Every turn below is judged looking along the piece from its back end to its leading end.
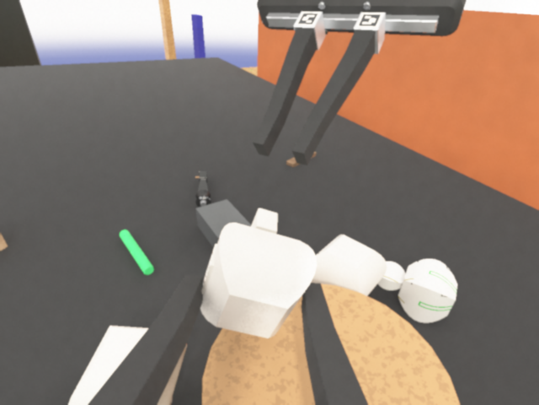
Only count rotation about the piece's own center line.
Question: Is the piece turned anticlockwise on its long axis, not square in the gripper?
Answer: No
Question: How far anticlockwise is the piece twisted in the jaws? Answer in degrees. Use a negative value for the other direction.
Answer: -17
